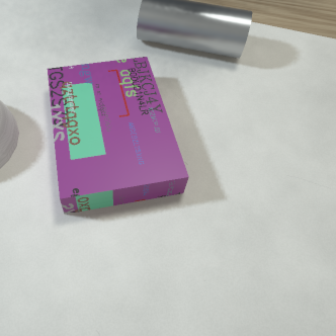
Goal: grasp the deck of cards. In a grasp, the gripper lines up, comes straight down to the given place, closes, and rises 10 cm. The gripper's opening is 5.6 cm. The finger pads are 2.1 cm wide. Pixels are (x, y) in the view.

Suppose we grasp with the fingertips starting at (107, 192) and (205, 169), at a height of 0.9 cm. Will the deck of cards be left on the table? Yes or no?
Yes
